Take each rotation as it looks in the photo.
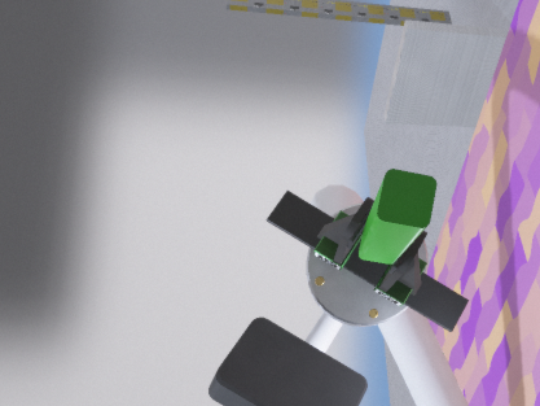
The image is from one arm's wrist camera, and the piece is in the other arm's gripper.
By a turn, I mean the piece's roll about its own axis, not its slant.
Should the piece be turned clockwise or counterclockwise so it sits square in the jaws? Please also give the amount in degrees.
Clockwise, 21°

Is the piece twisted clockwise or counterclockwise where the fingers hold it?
Counterclockwise
